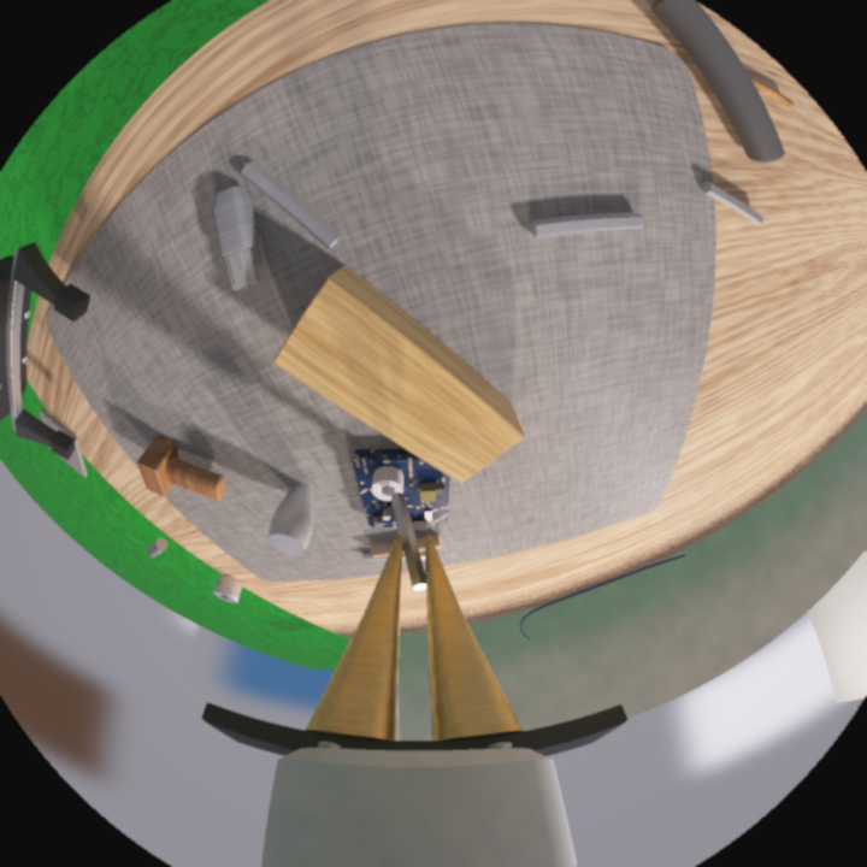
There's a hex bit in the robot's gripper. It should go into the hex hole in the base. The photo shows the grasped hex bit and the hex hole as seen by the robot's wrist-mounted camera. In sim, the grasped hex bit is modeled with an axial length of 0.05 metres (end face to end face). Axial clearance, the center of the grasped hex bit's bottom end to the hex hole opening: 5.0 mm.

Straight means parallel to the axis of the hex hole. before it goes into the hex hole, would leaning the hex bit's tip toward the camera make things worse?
no
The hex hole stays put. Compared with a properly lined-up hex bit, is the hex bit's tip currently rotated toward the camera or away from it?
The tip is rotated 3° away from the camera.
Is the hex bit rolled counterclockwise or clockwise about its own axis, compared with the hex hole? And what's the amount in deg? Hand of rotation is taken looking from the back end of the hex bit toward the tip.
Unclear from this view: probably between 11° clockwise and 20° counterclockwise. A closer look or another angle would help.
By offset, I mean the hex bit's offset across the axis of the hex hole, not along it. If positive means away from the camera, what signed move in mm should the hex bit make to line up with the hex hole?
+2 mm
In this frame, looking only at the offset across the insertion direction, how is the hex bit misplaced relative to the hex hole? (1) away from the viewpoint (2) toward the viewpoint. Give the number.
2
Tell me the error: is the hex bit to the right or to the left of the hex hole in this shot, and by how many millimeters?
To the right, 5 millimeters
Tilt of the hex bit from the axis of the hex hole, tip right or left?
left
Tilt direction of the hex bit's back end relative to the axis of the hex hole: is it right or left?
right
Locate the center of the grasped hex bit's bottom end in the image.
[397, 496]
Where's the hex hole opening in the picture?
[387, 490]
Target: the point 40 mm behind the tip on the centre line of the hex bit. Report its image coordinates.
[414, 566]
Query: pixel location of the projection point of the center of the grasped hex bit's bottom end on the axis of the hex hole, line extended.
[386, 498]
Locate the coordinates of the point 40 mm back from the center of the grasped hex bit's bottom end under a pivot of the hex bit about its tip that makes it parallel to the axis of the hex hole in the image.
[394, 569]
